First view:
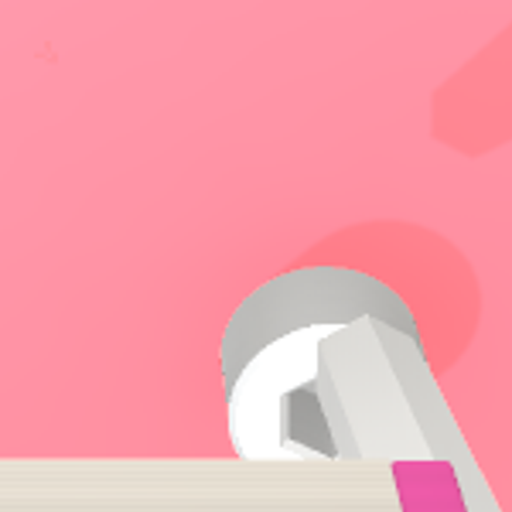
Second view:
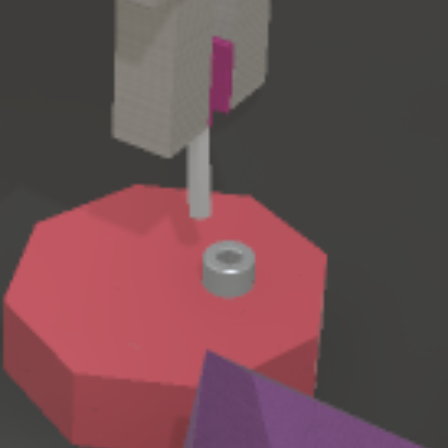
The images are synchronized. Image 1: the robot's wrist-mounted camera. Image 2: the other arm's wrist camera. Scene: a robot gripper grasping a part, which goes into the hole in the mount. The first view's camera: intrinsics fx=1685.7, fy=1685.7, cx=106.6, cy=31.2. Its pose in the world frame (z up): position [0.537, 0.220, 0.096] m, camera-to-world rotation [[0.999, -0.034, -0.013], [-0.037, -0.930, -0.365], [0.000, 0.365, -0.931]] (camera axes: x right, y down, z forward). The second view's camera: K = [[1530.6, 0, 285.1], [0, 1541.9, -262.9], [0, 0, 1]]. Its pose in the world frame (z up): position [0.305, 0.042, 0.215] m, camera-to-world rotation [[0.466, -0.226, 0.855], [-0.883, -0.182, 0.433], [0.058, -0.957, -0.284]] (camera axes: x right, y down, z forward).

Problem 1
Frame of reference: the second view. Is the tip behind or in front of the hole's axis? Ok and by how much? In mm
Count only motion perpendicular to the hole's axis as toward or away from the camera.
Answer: Behind, 4 mm
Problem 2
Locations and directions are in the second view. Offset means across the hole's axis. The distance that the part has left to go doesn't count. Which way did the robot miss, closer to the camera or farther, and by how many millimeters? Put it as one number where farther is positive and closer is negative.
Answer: +4 mm
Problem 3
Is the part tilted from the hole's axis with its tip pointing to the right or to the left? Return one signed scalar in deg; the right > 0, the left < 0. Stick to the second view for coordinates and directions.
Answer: 4
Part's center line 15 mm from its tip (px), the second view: (198, 147)
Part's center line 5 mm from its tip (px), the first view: (385, 414)
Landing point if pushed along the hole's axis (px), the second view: (198, 242)
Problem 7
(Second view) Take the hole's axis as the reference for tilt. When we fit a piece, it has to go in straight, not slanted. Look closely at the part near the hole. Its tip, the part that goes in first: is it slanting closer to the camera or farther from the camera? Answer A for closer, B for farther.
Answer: A
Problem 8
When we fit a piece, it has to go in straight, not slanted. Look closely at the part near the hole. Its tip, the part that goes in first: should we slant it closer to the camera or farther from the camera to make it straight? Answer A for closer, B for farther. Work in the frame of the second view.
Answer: B
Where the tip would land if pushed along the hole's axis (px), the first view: (344, 289)
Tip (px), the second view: (200, 214)
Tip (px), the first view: (363, 361)
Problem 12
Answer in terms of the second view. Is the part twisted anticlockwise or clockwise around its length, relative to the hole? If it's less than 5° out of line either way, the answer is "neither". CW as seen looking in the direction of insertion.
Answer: neither
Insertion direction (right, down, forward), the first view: [0.00, -0.37, 0.93]
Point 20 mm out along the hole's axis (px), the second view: (234, 170)
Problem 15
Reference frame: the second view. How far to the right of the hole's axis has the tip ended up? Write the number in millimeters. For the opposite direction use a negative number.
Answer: -7
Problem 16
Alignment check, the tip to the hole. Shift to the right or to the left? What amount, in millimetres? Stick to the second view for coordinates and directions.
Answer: Right, 7 mm
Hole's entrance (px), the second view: (229, 255)
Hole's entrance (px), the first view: (334, 419)
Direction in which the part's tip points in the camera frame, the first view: [-0.05, -0.27, 0.96]
